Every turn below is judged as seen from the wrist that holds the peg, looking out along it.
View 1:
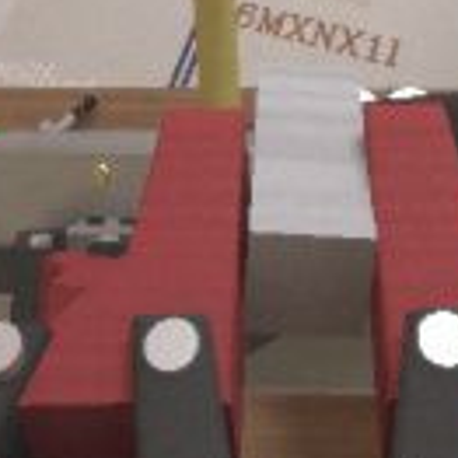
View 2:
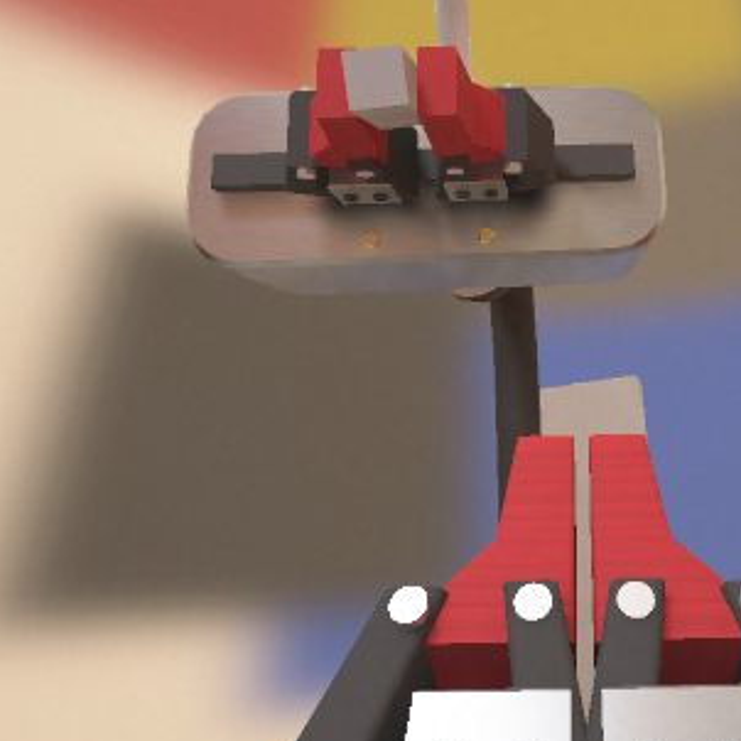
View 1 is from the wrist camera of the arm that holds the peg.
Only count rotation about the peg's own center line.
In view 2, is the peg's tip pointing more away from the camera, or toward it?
toward

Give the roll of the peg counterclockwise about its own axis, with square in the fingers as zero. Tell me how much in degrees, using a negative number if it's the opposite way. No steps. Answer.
-6
